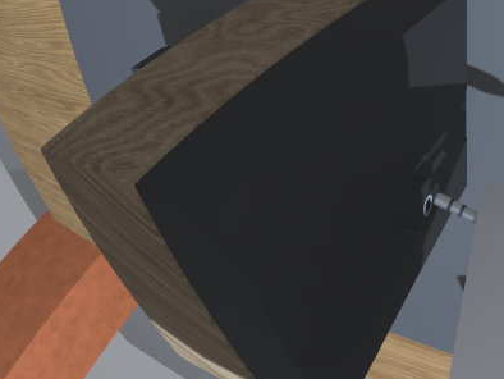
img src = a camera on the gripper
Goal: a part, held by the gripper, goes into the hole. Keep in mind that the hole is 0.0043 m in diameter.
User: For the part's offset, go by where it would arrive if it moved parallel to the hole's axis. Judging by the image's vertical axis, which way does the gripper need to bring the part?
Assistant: Down
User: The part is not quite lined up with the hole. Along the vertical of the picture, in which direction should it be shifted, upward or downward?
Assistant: Downward
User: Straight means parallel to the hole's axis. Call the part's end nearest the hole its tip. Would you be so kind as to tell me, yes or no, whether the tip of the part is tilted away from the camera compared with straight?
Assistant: No
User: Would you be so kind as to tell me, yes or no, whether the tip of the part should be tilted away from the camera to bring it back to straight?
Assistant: Yes
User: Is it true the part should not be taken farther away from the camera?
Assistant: No
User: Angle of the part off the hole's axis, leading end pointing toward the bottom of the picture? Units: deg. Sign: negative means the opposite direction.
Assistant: -12.9
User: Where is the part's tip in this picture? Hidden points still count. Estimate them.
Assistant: (435,197)
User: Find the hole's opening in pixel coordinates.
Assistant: (427,205)
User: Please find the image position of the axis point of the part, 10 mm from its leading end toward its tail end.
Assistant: (468,213)
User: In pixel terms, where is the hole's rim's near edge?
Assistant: (425,205)
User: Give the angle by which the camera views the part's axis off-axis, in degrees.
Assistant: 82.3 degrees
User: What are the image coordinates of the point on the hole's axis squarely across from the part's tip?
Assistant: (437,207)
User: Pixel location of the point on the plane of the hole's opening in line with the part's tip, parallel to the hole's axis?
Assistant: (425,195)
